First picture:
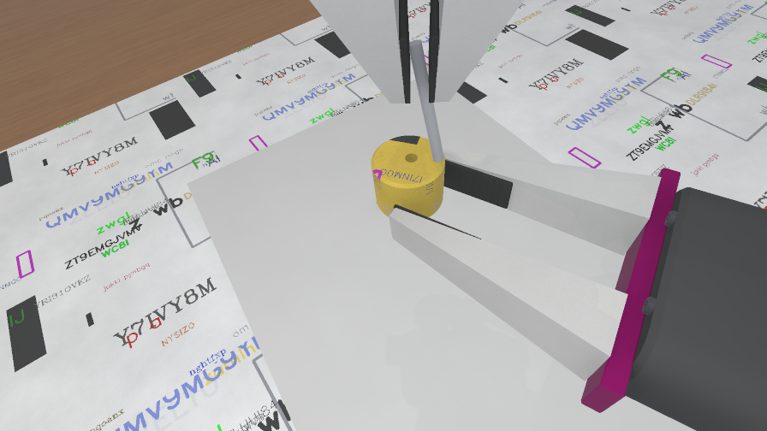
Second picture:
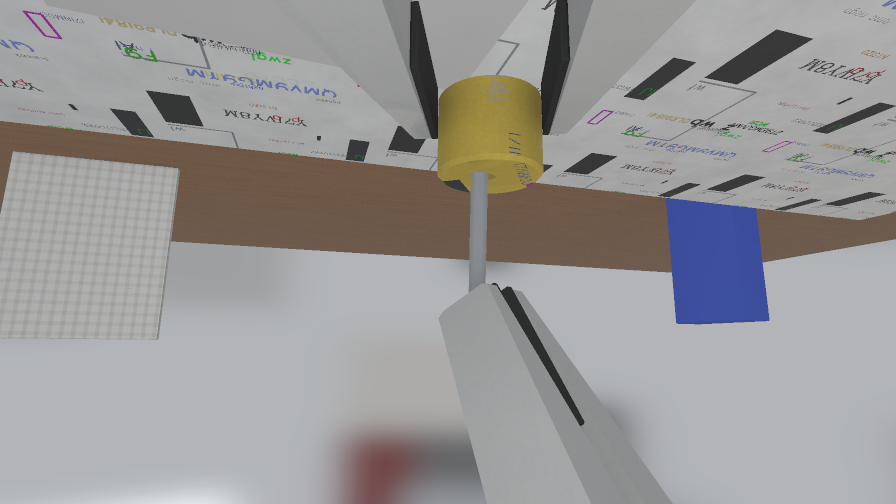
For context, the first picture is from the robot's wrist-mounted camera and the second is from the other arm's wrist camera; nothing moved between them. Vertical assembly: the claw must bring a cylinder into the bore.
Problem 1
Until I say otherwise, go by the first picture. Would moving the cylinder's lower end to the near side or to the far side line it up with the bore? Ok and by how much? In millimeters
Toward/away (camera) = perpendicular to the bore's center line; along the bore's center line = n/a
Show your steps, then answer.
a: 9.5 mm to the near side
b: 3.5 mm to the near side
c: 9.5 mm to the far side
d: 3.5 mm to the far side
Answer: The first picture: leading end at (438, 158), bore at (411, 157)
The second picture: leading end at (479, 173), bore at (486, 176)
Let g be the gap along the axis, d the offset away from the first picture's camera, and s the offset to the right in the first picture
s ≈ 9.8 mm
In the first picture it looks -0.7 mm out along the axis: 0.71 g + 0.7 d - 0.03 s = -0.7
In the second picture it looks -1.6 mm across the axis (right is positive): -0.88 d - 0.48 s = -1.6
Solving: g = 2.9 mm, d = -3.5 mm
=> d
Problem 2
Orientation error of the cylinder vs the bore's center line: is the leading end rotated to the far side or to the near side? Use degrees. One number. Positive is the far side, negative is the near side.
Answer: -8
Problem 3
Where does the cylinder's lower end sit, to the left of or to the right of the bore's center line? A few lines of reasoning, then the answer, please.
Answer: Leading end at (438, 158), bore at (411, 157)
Gap along the axis ≈ 2.9 mm
Pushed straight in, it lands at (438, 164)
Its miss has a component of 27.0 px right
Scale that way ≈ 2.75 px/mm
Offset = 27.0 / 2.75 = 9.8 mm
=> right
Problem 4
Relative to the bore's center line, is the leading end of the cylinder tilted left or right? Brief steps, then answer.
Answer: Leading end at (438, 158)
30 mm back along its center line: (422, 81)
If it were straight, that would be at (441, 86)
The difference has a component of 18.9 px left
At about 3.34 px/mm, that's 18.9 / 3.34 = 5.7 mm
Its back end leans asin(5.7 / 30) = 11° that way, so its leading end points right
=> right
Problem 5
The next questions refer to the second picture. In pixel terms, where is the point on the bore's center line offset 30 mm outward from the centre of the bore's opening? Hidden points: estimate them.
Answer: (487, 292)
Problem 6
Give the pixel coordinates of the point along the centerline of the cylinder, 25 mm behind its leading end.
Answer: (477, 278)
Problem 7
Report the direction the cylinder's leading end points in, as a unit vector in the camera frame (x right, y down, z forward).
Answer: [0.02, -1.00, -0.04]
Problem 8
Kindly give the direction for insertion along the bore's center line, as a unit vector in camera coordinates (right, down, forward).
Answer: [0.01, -0.98, 0.20]
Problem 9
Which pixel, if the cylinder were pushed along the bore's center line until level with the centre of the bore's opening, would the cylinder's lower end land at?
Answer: (479, 161)
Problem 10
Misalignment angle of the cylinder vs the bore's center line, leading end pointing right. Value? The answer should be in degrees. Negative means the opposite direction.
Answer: 1
